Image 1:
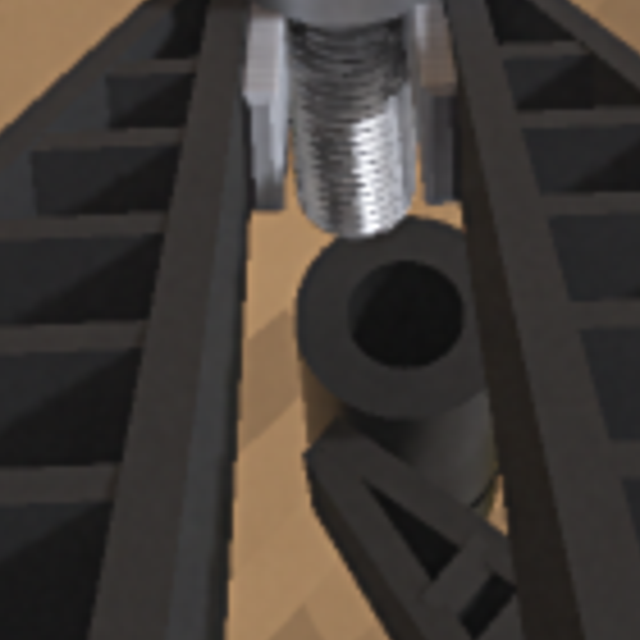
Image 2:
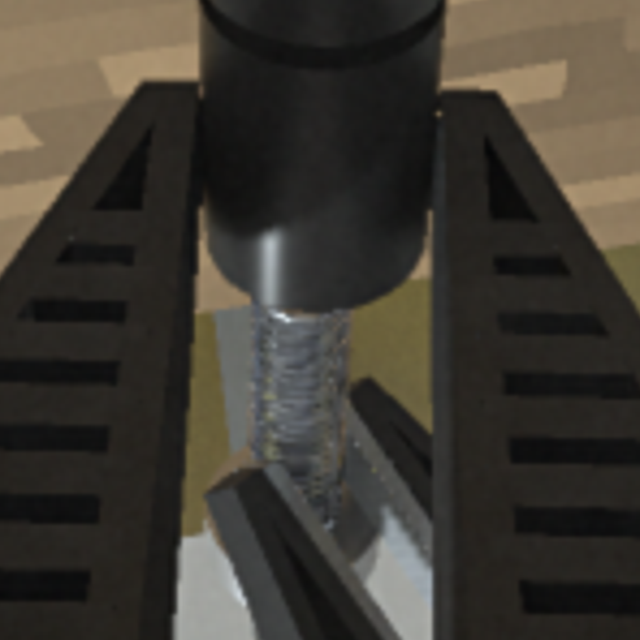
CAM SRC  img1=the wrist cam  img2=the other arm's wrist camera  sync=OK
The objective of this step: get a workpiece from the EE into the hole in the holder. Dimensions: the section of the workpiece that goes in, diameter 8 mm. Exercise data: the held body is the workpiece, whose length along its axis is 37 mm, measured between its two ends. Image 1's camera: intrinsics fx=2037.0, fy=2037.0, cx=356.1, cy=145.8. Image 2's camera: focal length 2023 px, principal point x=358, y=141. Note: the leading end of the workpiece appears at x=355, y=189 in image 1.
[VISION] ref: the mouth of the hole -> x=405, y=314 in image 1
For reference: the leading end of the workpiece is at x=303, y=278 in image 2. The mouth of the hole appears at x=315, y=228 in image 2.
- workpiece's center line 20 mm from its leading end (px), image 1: x=347, y=17
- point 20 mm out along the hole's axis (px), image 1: x=405, y=176
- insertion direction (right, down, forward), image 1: [0.02, 0.49, 0.87]
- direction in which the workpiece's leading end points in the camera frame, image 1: [0.02, 0.51, 0.86]
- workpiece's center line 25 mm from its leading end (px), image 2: x=295, y=469
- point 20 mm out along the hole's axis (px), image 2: x=310, y=403
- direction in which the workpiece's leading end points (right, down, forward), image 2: [0.05, -0.69, -0.72]
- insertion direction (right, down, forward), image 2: [0.03, -0.70, -0.71]
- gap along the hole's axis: 1.12 cm
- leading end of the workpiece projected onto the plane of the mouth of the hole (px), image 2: x=306, y=176
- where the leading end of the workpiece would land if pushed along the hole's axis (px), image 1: x=358, y=264
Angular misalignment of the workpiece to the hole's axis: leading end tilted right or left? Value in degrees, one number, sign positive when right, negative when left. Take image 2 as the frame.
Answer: 0.7
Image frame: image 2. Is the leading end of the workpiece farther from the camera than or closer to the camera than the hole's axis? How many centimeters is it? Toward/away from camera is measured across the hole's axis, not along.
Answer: farther, 0.50 cm
